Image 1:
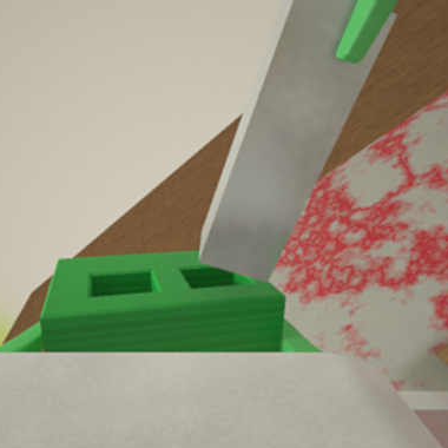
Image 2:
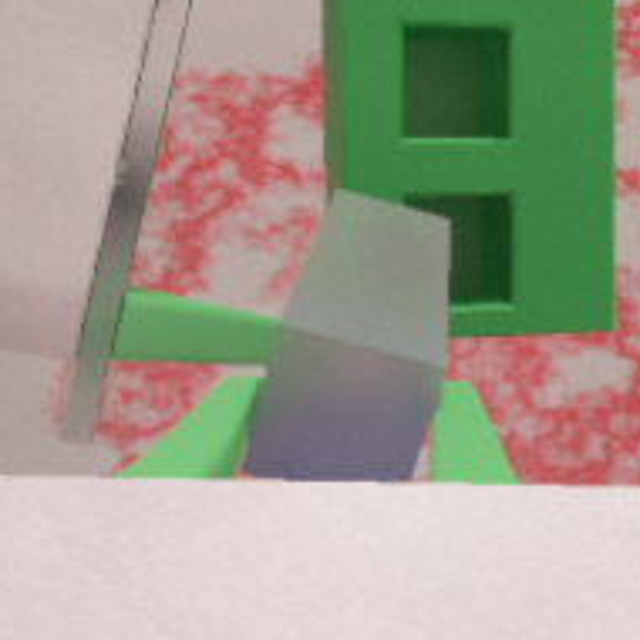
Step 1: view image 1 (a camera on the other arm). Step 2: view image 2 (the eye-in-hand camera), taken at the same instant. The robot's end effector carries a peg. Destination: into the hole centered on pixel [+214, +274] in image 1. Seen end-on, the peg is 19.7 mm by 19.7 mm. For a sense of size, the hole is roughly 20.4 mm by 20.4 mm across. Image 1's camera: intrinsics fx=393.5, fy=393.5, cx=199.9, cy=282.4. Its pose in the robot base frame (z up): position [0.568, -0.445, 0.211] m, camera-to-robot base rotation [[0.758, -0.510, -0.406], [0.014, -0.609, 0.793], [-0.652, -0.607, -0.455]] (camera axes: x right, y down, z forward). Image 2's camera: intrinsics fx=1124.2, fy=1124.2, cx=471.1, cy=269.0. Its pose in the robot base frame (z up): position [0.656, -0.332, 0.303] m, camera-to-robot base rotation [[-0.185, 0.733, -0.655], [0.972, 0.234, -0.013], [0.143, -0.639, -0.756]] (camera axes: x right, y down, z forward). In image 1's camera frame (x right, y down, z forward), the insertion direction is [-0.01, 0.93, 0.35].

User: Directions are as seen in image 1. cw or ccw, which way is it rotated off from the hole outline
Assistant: cw
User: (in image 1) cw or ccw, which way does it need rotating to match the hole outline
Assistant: ccw
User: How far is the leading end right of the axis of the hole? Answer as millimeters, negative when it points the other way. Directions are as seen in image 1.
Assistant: 5
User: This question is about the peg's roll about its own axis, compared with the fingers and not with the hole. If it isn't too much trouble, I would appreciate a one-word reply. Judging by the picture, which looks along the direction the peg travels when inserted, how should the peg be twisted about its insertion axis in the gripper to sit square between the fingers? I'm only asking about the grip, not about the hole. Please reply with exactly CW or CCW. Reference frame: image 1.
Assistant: CCW
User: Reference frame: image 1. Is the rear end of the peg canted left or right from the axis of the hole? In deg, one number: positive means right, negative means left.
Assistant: 18
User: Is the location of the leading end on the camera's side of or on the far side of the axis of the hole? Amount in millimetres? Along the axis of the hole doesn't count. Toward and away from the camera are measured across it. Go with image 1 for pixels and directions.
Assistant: 17 mm to the camera's side
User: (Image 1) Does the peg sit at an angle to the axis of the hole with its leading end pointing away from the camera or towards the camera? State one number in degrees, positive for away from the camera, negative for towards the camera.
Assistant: 10
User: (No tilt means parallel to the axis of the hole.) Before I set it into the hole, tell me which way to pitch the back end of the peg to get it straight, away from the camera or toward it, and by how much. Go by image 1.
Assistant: Away from the camera by 10°
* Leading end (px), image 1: (232, 255)
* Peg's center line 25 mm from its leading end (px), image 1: (266, 173)
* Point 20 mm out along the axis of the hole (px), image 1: (216, 216)
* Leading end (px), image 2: (378, 257)
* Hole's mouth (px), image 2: (460, 251)
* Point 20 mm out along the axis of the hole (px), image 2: (490, 257)
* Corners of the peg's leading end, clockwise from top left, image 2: (336, 187), (450, 219), (418, 324), (308, 295)
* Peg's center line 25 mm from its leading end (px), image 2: (367, 308)
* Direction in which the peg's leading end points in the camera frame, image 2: [-0.01, -0.31, 0.95]
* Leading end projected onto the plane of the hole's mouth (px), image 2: (365, 254)
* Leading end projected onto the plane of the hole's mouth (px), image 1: (231, 293)
